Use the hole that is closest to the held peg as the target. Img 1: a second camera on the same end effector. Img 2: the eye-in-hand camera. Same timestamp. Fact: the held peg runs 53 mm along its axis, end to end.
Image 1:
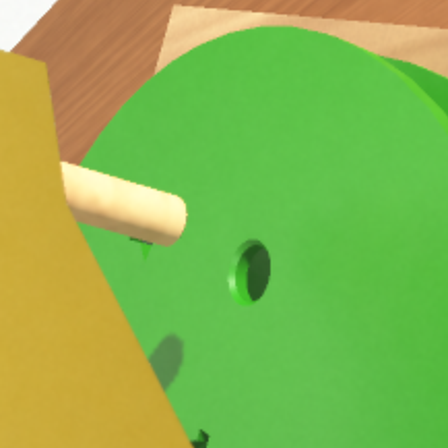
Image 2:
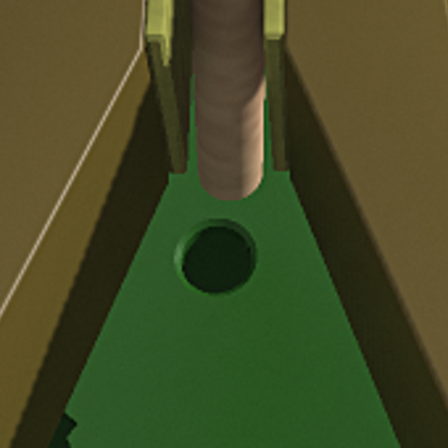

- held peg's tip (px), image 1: (172, 221)
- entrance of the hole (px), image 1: (249, 272)
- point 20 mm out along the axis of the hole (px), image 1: (106, 238)
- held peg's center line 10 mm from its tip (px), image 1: (101, 200)
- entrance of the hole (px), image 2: (215, 256)
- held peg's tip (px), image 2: (230, 172)
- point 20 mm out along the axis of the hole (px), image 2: (201, 162)
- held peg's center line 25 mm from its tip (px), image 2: (228, 30)
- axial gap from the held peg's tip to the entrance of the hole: 11.9 mm
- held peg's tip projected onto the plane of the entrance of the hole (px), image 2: (236, 227)
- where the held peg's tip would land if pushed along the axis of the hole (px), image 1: (254, 242)

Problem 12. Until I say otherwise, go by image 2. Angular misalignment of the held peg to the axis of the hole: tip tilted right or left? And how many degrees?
left, 3°

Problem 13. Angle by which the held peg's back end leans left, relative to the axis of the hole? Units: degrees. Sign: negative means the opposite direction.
-3

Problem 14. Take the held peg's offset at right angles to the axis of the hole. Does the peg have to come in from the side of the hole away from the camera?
Yes

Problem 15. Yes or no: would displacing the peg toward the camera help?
Yes
